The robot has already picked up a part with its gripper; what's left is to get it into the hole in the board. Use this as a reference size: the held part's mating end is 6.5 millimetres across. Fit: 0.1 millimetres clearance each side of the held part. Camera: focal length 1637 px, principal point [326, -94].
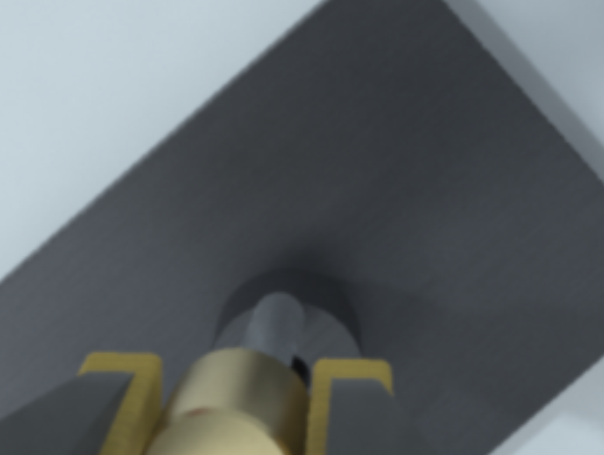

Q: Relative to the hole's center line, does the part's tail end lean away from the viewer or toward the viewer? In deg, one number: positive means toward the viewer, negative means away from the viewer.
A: -2.9
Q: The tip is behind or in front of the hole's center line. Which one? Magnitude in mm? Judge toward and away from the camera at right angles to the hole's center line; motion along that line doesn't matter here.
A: 8.3 mm in front
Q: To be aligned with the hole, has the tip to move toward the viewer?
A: no
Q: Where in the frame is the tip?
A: [279, 316]
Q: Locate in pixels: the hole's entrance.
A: [285, 378]
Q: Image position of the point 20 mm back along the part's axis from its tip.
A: [258, 374]
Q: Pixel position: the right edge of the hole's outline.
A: [311, 380]
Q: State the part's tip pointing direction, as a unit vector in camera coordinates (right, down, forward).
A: [0.10, -0.10, 0.99]
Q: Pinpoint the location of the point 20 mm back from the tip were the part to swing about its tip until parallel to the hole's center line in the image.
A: [275, 368]
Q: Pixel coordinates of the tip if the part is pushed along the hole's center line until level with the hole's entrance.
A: [279, 315]
